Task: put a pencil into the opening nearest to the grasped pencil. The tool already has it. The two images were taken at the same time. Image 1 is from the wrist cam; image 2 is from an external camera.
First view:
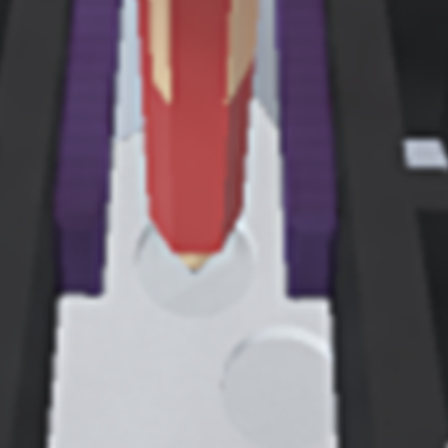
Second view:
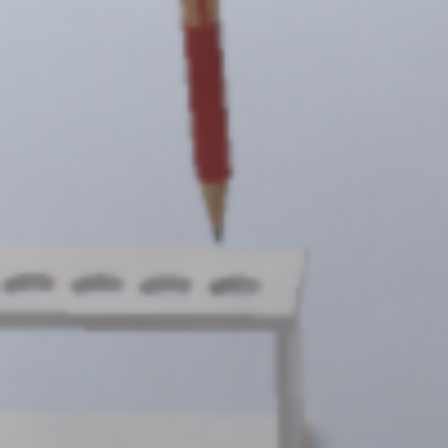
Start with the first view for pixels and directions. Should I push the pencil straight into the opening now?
No. Move the pencil 4 mm away from the camera. Then push it straight in.
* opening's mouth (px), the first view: [196, 257]
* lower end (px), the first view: [194, 268]
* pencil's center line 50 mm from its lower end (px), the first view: [197, 71]
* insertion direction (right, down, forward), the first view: [0.02, 0.50, 0.86]
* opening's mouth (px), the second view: [234, 287]
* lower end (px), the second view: [218, 244]
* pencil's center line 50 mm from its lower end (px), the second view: [202, 33]
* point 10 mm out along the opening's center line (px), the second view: [233, 246]
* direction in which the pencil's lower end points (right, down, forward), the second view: [0.00, 0.90, 0.44]
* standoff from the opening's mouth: 10 mm
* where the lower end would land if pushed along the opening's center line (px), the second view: [220, 282]
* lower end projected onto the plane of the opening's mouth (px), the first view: [196, 298]
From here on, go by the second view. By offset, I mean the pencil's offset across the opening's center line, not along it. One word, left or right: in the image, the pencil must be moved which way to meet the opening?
right
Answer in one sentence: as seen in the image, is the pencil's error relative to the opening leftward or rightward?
Its error is leftward.
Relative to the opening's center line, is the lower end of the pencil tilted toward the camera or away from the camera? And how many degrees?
0 deg
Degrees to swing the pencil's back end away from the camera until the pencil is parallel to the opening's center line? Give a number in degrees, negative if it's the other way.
0
